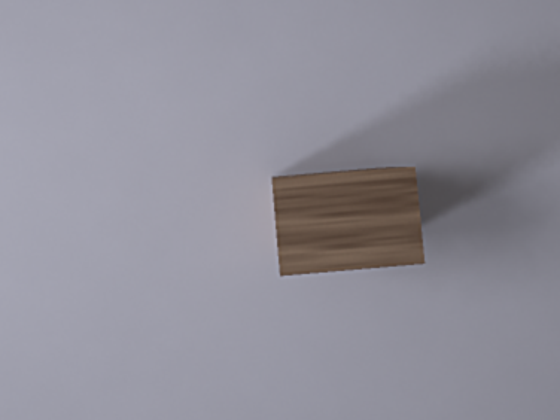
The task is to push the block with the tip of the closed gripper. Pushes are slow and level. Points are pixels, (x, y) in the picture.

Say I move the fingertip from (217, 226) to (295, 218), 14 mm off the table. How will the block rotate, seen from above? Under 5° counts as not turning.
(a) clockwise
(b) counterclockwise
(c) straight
c
